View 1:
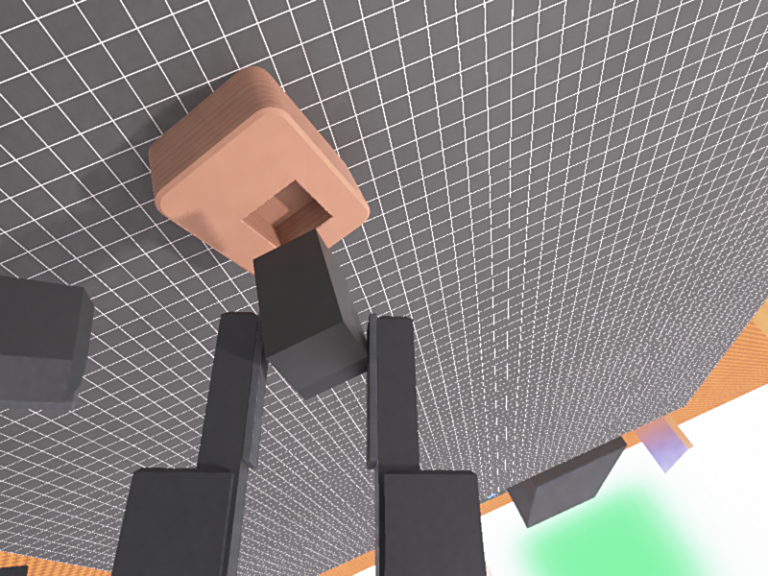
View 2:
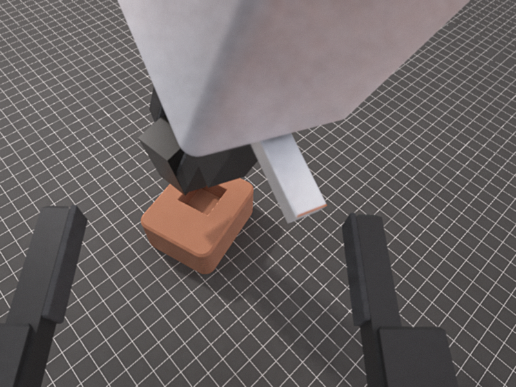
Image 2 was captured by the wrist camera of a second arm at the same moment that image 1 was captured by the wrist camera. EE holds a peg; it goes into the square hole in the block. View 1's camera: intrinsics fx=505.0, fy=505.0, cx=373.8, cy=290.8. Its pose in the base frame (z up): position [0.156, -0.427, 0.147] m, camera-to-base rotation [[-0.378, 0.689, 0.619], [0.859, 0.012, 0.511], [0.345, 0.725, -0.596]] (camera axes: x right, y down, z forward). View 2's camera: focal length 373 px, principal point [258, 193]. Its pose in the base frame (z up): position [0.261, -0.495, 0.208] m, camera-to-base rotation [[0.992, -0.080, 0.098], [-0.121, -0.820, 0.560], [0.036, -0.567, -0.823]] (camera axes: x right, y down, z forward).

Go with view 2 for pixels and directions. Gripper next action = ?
Tilt the peg's back end 6° right and 8° away from the camera, pivoting on its tip. Roll it 11° counterclockwise, as seen from its back end. Shift the peg 7 mm right and 5 mm away from the camera. Then push it straight in.
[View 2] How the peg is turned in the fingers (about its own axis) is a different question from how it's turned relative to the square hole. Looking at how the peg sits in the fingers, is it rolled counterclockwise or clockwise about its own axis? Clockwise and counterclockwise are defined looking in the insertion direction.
Counterclockwise
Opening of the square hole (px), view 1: [289, 219]
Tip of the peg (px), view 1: [300, 267]
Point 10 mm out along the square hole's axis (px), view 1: [297, 240]
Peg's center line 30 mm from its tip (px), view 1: [319, 348]
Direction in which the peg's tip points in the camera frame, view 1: [-0.25, -0.65, 0.72]
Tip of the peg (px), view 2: [185, 173]
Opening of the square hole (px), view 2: [202, 194]
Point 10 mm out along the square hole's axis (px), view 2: [201, 184]
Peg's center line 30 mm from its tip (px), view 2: [170, 140]
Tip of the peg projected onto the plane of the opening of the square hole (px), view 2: [191, 204]
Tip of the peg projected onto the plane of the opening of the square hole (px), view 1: [275, 200]
